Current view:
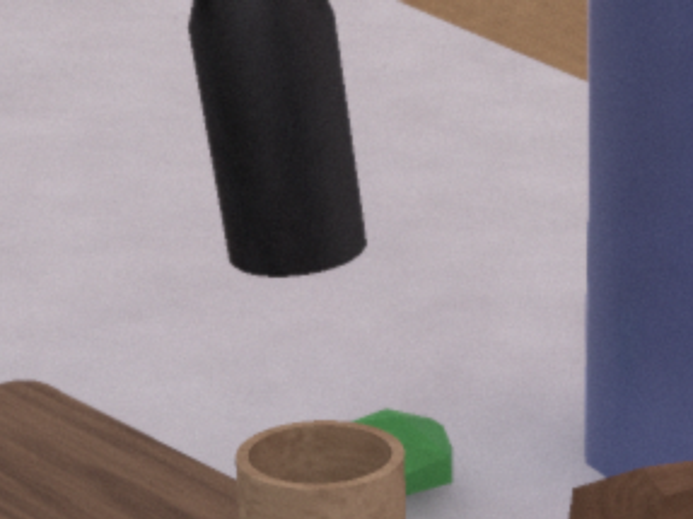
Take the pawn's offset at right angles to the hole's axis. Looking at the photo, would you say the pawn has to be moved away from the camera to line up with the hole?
No
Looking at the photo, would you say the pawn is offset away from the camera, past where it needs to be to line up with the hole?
Yes
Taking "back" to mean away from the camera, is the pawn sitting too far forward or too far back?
too far back
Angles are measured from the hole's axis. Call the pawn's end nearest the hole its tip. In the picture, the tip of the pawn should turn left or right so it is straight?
left
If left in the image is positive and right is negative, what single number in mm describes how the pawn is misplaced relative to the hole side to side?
+2 mm
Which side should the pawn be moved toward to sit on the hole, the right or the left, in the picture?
right
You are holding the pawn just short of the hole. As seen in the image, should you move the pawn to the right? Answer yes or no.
Yes
